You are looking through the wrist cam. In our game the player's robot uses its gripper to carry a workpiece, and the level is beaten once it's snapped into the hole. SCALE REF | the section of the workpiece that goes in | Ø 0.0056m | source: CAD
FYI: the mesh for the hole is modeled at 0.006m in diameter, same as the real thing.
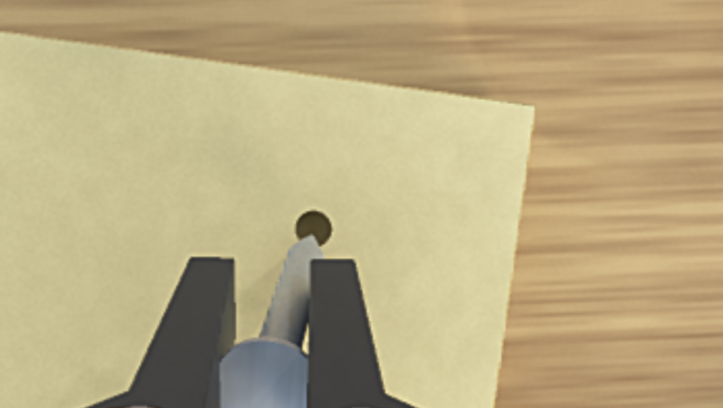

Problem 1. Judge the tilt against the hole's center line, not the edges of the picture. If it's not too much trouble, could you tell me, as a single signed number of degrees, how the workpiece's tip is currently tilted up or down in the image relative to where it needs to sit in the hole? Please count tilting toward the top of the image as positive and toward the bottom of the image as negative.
+19°

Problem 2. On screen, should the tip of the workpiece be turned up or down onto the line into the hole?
down

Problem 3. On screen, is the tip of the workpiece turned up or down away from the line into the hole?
up

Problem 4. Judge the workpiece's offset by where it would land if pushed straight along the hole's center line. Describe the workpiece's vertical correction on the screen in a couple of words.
Move it up

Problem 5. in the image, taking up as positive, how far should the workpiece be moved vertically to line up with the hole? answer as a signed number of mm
+1.2 mm

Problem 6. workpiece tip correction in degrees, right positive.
-6
